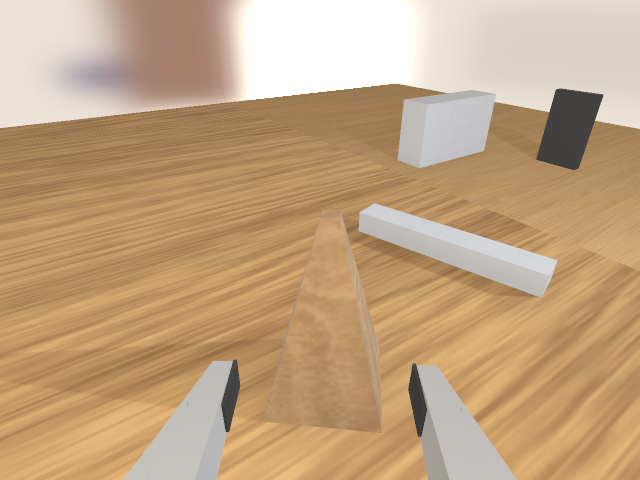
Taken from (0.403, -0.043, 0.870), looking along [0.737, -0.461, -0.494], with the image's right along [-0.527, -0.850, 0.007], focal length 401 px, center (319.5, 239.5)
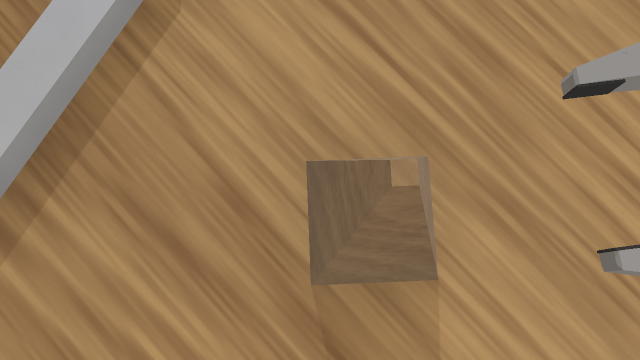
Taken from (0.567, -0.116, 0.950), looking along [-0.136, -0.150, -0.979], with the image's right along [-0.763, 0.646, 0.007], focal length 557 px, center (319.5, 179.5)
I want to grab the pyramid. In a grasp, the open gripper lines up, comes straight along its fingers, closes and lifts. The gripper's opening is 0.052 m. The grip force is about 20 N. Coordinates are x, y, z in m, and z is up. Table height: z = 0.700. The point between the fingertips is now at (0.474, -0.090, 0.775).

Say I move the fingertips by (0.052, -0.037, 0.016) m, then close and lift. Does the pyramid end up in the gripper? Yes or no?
Yes

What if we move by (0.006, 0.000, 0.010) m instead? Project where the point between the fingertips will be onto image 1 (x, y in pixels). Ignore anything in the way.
(313, 336)

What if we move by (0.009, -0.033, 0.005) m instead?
(389, 310)
